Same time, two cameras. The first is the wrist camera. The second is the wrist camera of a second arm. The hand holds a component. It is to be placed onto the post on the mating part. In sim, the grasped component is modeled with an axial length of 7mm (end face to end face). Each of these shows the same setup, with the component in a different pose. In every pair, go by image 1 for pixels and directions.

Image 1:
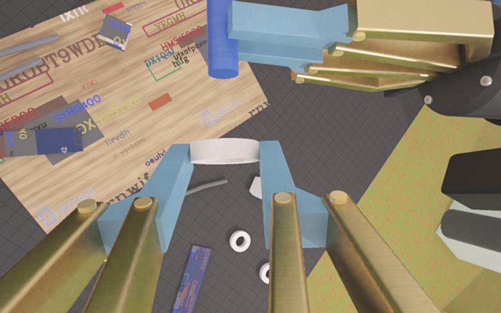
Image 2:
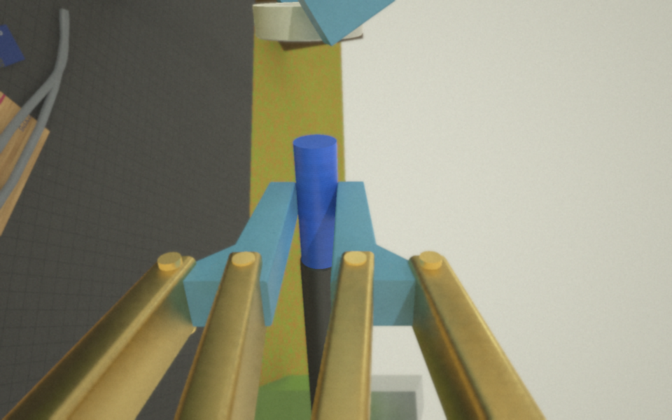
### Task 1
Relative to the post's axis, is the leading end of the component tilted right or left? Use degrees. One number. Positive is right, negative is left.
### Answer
0

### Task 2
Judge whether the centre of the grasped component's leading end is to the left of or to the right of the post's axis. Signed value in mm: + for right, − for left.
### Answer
0.0
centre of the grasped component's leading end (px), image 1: (225, 143)

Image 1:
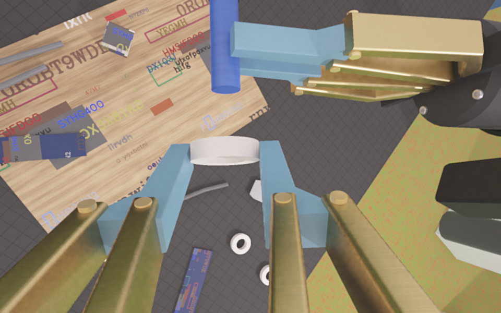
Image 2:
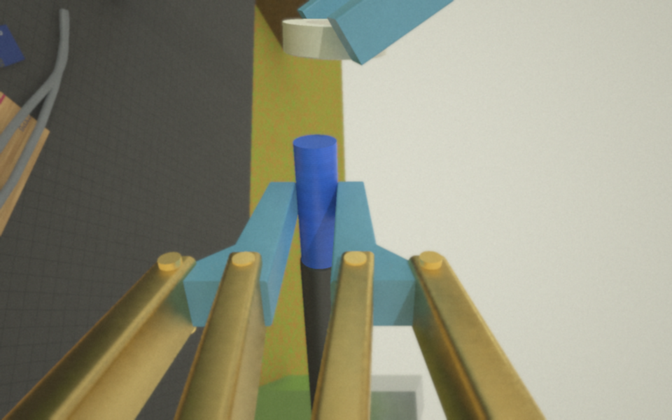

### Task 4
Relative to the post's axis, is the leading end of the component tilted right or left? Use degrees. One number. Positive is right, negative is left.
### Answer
0

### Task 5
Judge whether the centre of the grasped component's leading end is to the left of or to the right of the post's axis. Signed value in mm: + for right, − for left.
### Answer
-0.9
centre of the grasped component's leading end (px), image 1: (225, 143)
